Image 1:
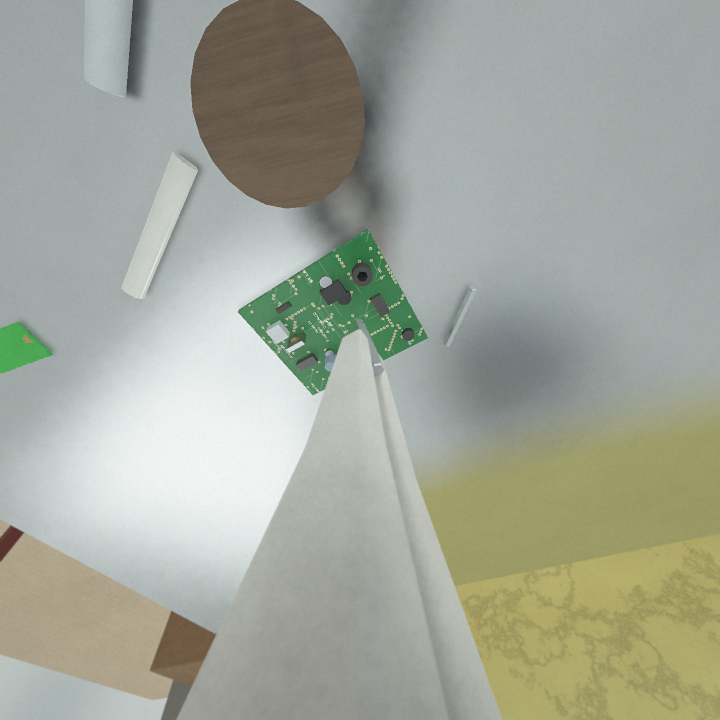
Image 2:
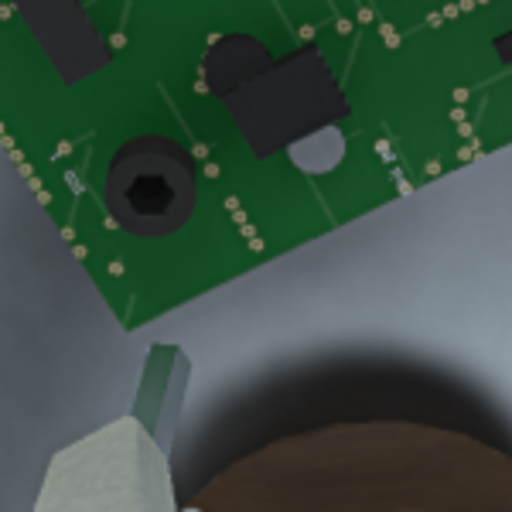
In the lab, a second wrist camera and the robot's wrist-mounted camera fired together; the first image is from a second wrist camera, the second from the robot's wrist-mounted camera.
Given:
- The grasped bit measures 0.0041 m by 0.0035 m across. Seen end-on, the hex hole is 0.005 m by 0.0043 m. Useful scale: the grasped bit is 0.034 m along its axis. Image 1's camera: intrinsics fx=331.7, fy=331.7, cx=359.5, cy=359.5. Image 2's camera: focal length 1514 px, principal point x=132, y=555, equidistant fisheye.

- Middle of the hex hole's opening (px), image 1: x=362, y=276
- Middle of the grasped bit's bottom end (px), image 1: x=358, y=323
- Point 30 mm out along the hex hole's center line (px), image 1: x=365, y=305
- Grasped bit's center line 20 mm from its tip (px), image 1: x=368, y=347
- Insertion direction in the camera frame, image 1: [-0.03, -0.57, 0.82]
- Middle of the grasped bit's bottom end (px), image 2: x=166, y=361
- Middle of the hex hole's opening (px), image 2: x=150, y=195
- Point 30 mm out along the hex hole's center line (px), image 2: x=134, y=324
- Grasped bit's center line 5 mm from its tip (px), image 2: x=156, y=398
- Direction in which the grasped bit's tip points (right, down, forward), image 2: [0.17, -0.65, 0.74]
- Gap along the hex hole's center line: 40.5 mm
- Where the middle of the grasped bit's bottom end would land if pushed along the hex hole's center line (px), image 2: x=179, y=178
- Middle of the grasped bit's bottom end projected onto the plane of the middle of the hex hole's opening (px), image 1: x=355, y=280

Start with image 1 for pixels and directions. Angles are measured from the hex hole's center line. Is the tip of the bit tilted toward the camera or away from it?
away

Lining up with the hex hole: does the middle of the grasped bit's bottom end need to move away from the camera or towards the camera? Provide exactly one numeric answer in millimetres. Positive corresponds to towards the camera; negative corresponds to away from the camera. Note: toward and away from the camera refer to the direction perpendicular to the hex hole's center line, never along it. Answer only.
1.7

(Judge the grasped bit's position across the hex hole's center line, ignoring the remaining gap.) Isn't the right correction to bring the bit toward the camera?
Yes

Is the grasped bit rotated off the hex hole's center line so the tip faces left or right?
Left

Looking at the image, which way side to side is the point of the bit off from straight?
Left

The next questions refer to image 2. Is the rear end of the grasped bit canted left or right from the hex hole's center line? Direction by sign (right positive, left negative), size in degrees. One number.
-6

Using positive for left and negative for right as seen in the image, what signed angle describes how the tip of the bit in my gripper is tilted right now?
-6°

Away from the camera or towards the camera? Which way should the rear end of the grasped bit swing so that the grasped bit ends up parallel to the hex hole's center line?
Towards

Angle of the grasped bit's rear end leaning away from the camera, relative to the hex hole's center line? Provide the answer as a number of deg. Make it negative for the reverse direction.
7
